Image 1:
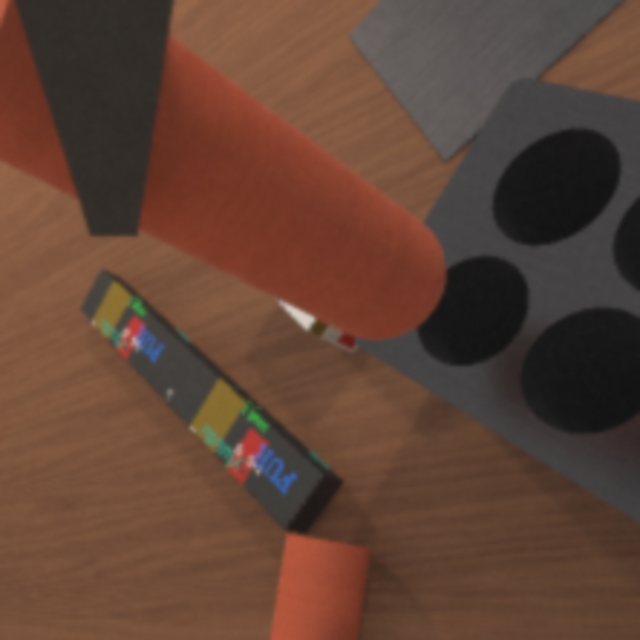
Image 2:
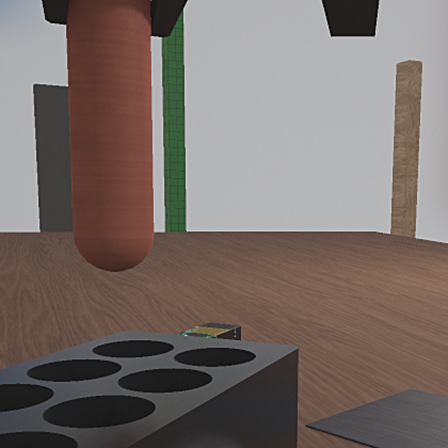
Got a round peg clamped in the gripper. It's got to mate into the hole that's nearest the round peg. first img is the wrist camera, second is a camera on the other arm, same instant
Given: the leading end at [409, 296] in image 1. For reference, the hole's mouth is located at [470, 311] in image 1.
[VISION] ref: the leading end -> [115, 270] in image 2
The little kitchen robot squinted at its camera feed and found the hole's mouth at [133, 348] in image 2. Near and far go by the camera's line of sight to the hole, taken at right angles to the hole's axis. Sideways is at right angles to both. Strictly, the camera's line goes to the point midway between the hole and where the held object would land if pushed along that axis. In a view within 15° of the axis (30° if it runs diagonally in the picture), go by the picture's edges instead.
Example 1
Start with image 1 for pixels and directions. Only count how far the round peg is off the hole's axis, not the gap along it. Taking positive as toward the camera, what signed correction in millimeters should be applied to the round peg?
-3.8 mm

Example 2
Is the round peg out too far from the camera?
No

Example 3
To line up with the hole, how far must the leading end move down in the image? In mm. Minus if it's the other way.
-4.0

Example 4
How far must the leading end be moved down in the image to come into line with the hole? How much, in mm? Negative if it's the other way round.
-4.0

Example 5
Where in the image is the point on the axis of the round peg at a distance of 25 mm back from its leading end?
[343, 255]

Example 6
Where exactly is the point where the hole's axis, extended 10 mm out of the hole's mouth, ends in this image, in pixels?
[449, 298]

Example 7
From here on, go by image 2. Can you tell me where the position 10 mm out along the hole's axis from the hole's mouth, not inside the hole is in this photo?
[133, 321]

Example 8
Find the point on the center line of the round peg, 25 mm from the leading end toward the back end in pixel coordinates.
[113, 198]

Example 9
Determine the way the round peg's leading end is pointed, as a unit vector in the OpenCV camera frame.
[-0.04, 0.98, 0.17]

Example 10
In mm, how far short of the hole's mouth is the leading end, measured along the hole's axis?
28.1 mm

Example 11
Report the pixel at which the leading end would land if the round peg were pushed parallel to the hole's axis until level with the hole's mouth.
[117, 349]

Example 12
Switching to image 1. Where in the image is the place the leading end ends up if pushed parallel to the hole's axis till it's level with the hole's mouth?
[470, 332]

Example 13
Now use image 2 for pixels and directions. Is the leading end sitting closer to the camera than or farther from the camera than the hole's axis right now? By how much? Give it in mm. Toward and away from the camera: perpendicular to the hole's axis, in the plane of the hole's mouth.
0.5 mm closer
